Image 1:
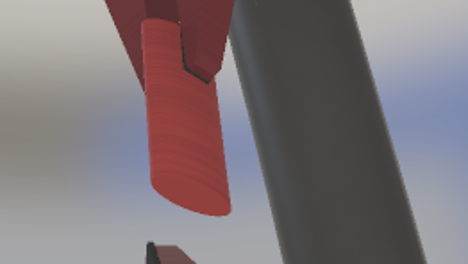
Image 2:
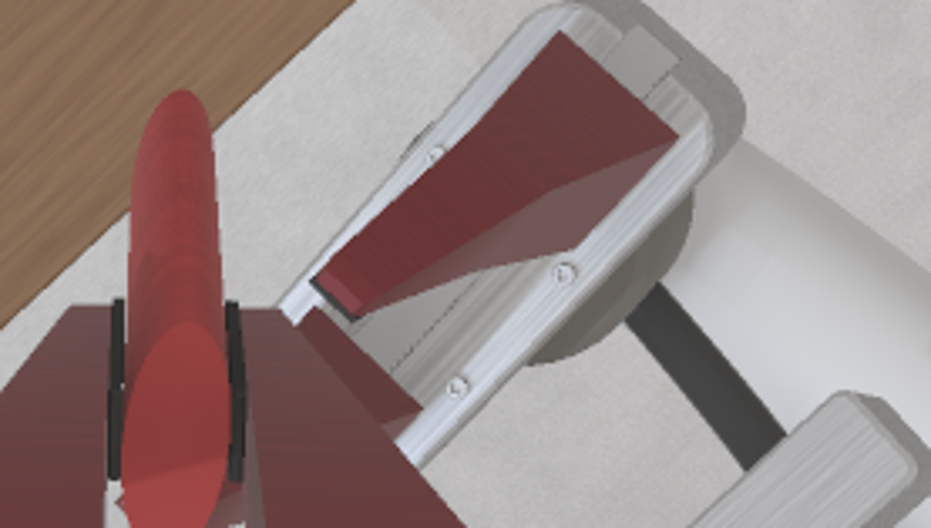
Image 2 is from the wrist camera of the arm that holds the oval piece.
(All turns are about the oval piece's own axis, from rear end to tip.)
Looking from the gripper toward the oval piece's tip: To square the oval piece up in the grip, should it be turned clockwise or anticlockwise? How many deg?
4° anticlockwise
